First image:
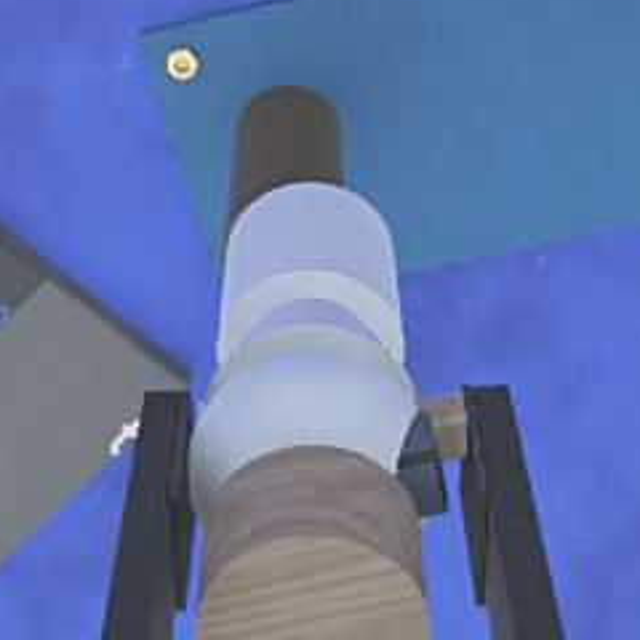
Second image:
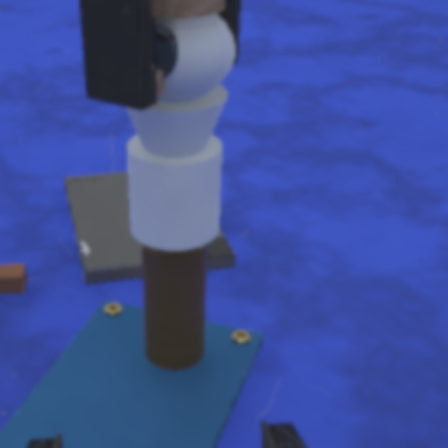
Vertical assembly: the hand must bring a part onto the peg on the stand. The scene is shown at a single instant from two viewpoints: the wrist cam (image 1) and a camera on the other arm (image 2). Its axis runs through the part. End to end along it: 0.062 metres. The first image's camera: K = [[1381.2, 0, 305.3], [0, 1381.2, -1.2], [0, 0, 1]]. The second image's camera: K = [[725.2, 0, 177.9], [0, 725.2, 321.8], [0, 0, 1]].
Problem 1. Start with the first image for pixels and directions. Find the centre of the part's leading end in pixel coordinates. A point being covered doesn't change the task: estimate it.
[310, 255]

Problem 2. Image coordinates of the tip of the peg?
[285, 253]

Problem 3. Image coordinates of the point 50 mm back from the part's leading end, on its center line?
[312, 531]

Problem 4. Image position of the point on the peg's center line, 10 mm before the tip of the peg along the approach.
[283, 295]

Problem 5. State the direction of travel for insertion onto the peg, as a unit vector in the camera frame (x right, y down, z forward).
[0.00, -0.34, 0.94]

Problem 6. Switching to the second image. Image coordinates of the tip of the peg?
[174, 236]

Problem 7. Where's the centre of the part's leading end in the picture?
[174, 228]

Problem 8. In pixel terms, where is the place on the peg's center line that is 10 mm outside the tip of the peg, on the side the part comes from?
[174, 199]

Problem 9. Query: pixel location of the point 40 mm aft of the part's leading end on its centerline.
[174, 58]

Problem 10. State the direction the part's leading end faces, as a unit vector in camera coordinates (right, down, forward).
[0.00, 0.81, 0.59]

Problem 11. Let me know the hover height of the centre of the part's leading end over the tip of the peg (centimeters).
0.44 cm

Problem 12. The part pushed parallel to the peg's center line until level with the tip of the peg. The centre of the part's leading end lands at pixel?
[174, 244]

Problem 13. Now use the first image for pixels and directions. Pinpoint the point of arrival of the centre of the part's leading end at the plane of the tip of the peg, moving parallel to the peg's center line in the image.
[310, 238]

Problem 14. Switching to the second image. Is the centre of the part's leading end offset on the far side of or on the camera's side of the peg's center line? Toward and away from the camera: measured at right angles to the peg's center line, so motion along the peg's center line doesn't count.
Camera's side

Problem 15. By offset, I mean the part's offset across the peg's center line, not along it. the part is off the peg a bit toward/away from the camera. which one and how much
toward, 4.0 mm

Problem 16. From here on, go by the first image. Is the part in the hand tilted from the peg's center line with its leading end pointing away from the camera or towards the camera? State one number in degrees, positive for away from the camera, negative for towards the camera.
0
